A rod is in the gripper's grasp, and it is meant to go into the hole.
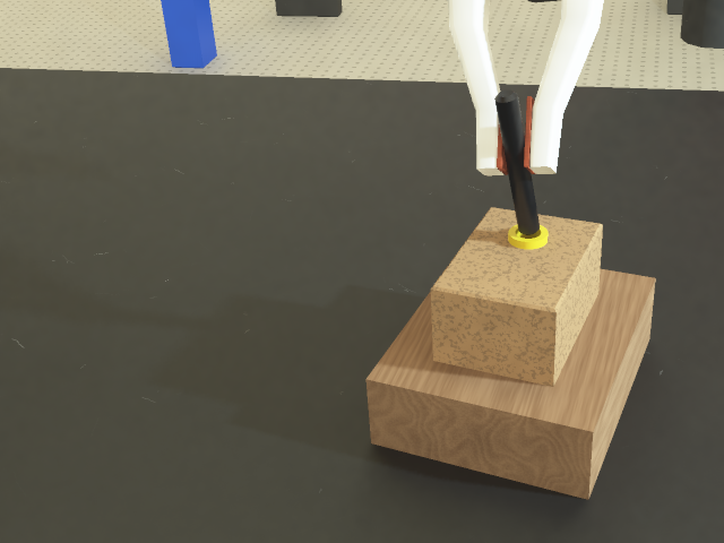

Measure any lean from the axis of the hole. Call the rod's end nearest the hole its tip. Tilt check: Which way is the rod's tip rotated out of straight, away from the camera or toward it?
The tip is rotated 6° away from the camera.

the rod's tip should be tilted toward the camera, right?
yes

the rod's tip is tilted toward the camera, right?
no

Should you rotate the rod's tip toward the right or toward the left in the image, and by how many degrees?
Toward the left, 9°

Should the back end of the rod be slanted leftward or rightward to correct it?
It should be slanted rightward.
